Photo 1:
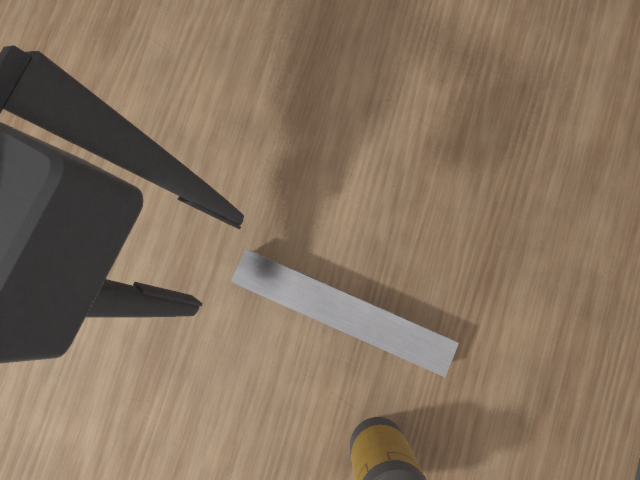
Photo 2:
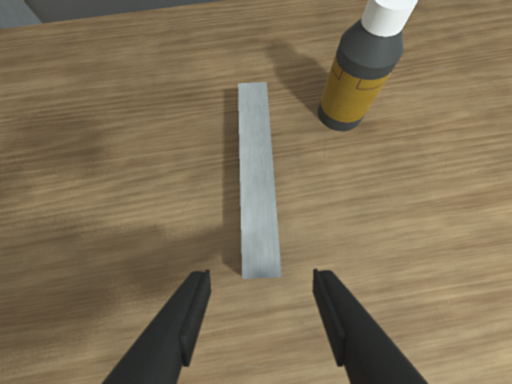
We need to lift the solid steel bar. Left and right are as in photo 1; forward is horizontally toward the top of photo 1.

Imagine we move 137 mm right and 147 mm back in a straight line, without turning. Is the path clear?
No.
